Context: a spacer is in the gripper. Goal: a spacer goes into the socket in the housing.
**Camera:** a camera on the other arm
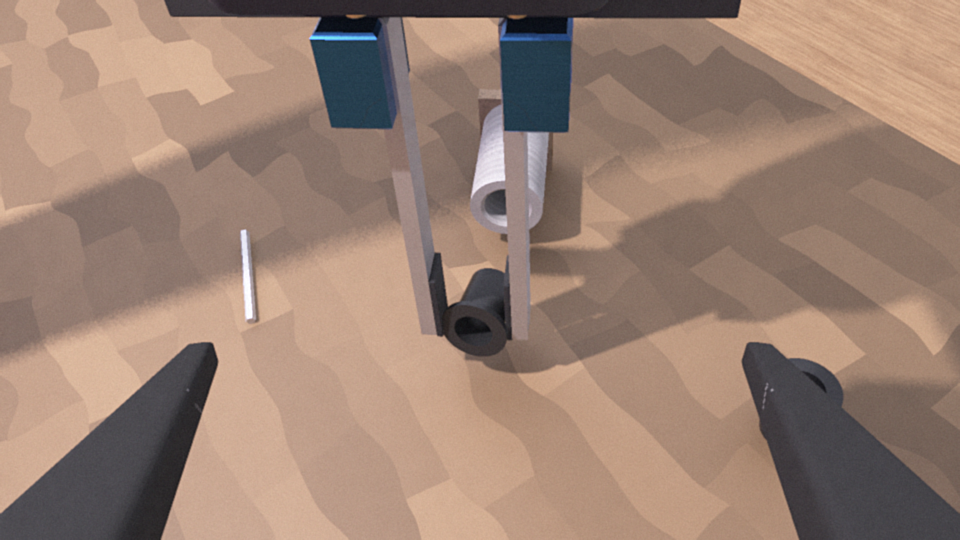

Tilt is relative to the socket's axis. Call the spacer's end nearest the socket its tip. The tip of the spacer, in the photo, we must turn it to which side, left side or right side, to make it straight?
left

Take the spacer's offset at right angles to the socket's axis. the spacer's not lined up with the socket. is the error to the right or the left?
to the left

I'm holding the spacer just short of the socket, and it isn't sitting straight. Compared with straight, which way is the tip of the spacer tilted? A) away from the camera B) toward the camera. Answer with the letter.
A
